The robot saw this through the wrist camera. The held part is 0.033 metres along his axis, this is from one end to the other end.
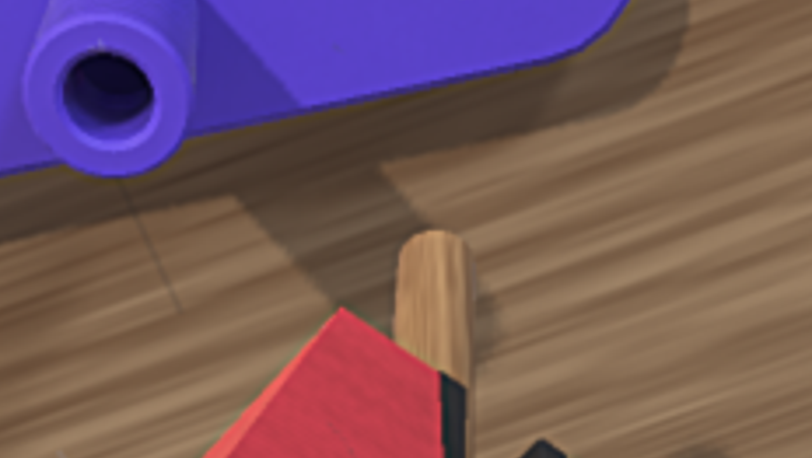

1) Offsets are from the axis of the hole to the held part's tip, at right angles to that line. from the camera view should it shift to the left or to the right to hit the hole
to the left

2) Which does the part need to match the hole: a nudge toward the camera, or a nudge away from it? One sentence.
It needs a nudge toward the camera.

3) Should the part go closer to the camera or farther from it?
Closer

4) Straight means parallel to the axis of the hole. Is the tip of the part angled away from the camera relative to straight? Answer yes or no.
no

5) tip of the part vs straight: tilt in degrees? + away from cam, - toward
-10°

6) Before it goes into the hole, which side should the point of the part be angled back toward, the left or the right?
It should be angled back toward the left.
